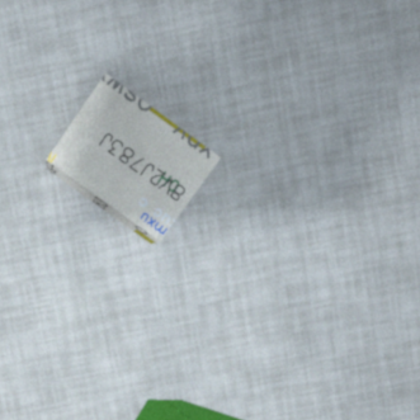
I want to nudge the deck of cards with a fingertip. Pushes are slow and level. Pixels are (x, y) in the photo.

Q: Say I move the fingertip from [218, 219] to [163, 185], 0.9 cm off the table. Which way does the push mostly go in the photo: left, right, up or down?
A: left

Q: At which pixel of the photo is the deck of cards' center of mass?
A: [129, 163]

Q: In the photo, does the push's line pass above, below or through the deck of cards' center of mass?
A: Through it

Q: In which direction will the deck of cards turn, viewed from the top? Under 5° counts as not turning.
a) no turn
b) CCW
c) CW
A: a
